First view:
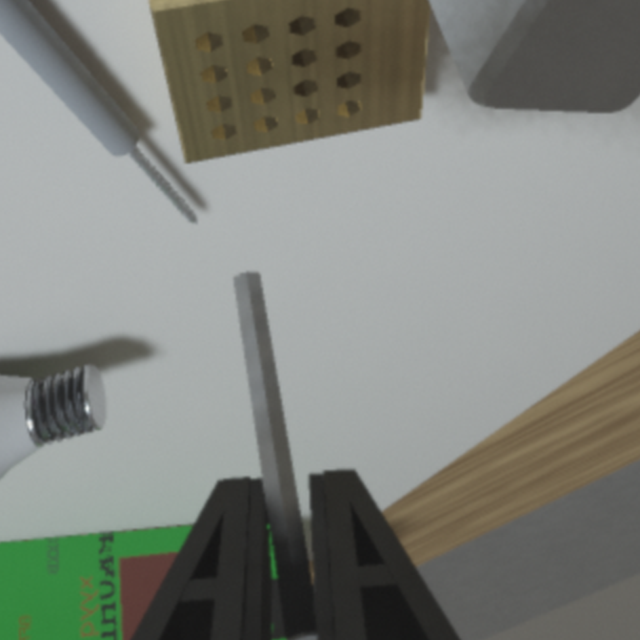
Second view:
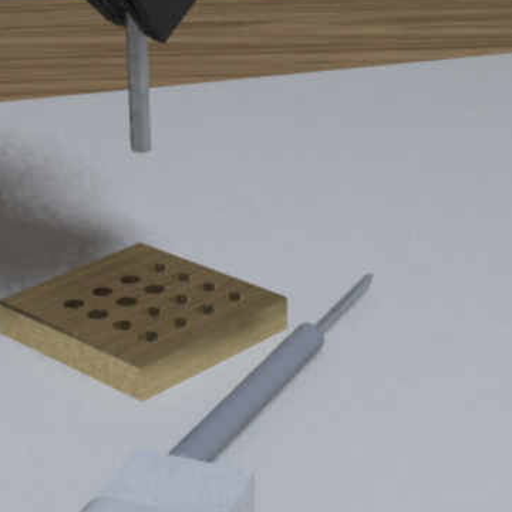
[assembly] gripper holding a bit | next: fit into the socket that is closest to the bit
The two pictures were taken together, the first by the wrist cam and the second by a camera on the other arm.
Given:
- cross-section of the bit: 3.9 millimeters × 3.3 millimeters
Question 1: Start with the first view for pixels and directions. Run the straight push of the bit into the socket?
Yes. It's lined up and straight, so guide it straight in.
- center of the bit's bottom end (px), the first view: (246, 277)
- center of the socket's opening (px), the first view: (209, 42)
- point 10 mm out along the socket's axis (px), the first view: (217, 94)
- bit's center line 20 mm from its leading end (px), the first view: (275, 455)
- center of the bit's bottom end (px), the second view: (141, 150)
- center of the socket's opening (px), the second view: (148, 336)
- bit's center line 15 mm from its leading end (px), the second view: (137, 70)
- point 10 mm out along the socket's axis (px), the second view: (146, 289)
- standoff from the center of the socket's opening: 38 mm
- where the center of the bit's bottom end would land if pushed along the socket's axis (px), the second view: (148, 336)
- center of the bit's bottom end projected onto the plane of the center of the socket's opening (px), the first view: (209, 42)
